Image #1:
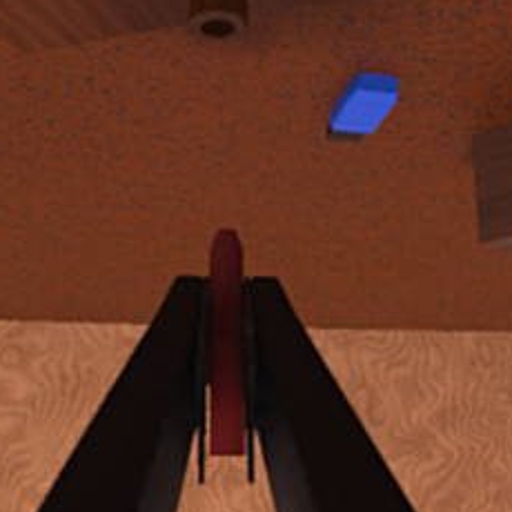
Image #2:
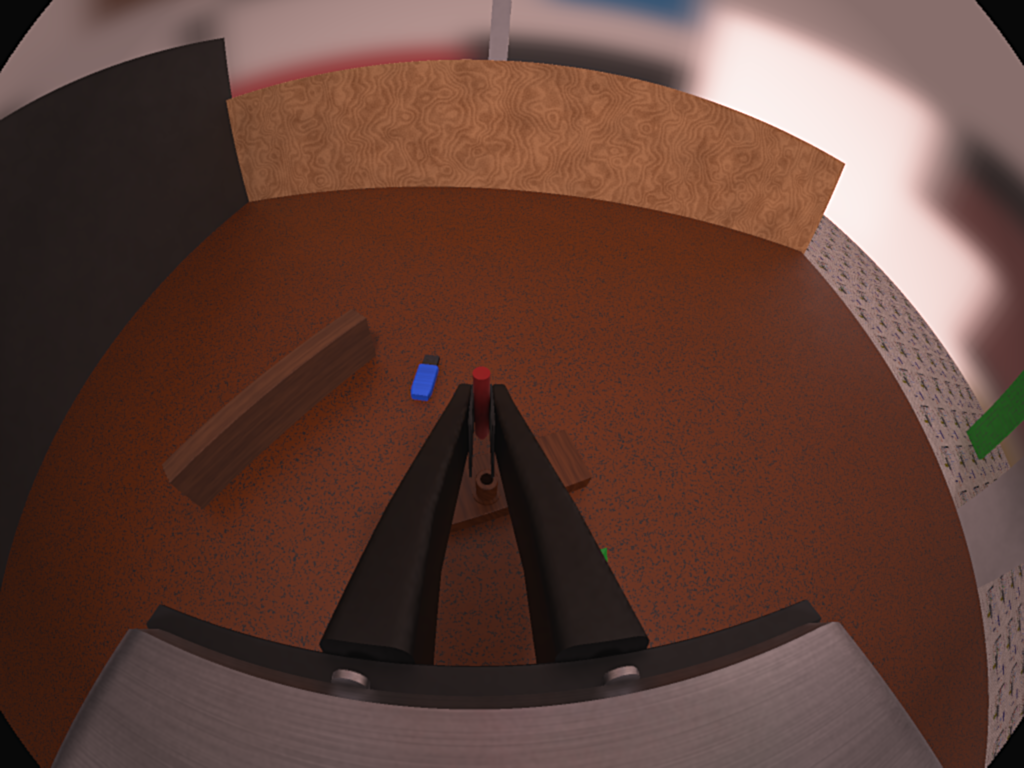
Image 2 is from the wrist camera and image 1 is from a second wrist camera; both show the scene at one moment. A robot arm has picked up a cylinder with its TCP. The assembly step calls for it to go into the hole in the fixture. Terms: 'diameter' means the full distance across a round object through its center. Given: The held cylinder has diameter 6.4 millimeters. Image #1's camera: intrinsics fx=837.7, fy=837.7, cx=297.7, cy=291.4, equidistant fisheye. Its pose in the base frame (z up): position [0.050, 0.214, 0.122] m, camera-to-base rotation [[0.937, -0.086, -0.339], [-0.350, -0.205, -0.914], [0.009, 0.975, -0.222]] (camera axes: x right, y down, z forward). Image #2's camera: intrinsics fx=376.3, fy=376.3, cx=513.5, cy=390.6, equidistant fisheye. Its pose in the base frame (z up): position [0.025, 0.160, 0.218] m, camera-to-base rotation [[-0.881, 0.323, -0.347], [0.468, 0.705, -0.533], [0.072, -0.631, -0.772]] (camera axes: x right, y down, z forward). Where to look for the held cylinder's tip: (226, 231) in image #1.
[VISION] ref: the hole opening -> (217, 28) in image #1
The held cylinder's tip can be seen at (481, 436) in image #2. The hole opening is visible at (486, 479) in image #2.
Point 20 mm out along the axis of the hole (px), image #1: (214, 116)
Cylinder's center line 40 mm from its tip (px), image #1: (227, 447)
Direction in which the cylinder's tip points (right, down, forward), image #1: [-0.02, -0.98, 0.21]
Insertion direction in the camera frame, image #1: [-0.01, -0.97, 0.22]
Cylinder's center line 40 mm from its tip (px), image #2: (481, 375)
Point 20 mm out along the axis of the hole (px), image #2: (487, 461)
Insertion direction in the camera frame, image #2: [-0.07, 0.63, 0.77]
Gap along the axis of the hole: 43.3 mm
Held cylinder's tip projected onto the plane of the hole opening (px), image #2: (481, 478)
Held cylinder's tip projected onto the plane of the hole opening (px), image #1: (230, 29)
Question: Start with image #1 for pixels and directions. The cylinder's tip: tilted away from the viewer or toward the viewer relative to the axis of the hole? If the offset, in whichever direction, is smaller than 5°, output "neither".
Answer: neither
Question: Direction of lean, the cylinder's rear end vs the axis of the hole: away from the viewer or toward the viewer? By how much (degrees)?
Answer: Away, 0.5°
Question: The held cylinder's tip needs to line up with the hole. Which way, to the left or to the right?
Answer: Left
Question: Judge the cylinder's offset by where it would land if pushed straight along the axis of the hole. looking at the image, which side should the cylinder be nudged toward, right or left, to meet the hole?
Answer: left
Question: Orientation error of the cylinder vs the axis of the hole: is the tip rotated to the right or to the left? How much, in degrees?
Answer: Left, 0.5°
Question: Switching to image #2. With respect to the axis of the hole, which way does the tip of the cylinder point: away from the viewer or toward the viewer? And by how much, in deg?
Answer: Toward, 0.5°
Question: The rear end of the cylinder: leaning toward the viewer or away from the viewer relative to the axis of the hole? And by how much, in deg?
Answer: Away, 0.5°
